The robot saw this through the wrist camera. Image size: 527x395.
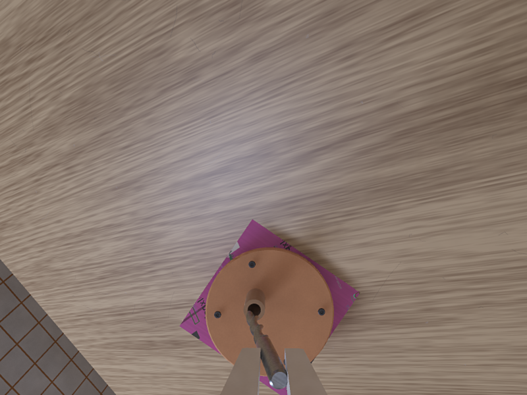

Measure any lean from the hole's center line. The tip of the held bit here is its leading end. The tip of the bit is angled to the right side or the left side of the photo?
It is angled to the left side.

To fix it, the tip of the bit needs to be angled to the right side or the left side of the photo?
It needs to be angled to the right side.

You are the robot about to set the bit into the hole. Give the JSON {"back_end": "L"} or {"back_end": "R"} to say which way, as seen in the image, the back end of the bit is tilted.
{"back_end": "R"}

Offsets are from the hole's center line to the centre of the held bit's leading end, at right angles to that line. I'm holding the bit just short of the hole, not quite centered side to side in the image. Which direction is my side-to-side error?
Leftward.

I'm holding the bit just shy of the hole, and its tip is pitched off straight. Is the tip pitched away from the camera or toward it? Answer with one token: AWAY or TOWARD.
AWAY

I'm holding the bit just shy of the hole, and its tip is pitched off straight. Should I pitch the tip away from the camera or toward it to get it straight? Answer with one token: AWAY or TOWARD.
TOWARD
